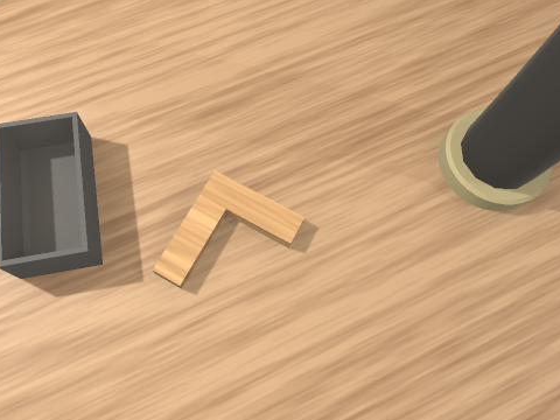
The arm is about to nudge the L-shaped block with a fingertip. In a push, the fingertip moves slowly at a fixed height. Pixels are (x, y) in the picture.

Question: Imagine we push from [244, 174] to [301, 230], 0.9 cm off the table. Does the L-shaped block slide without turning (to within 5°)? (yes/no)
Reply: no
